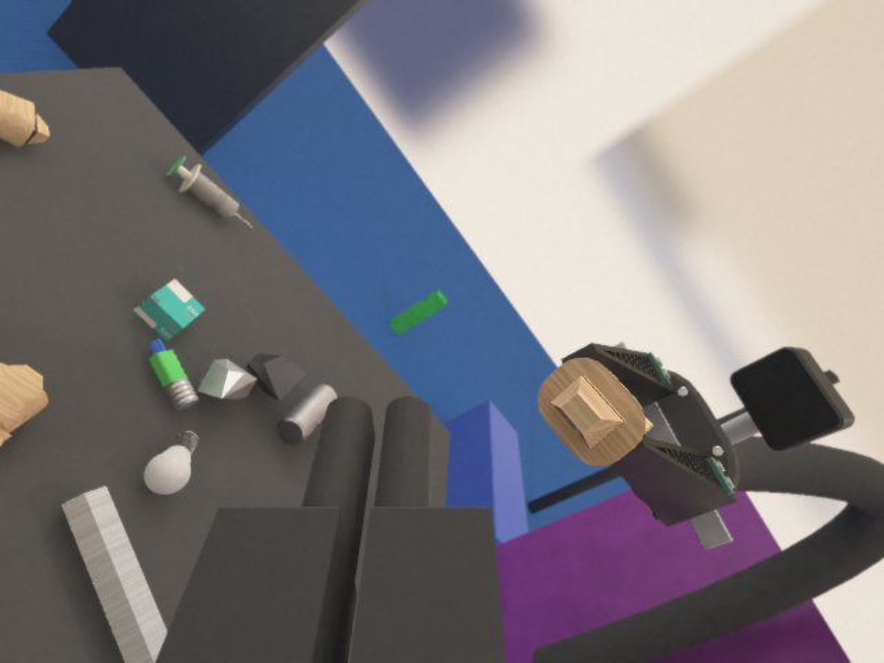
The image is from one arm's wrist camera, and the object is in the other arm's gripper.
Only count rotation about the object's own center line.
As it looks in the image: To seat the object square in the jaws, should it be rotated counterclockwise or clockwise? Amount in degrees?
14 deg clockwise

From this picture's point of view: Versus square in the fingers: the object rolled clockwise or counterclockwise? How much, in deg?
14 deg counterclockwise

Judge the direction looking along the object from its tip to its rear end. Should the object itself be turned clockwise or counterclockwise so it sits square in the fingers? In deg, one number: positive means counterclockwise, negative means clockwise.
-14

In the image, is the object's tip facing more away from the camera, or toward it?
toward

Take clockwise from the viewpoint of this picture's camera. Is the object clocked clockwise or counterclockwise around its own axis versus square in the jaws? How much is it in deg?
14 deg counterclockwise
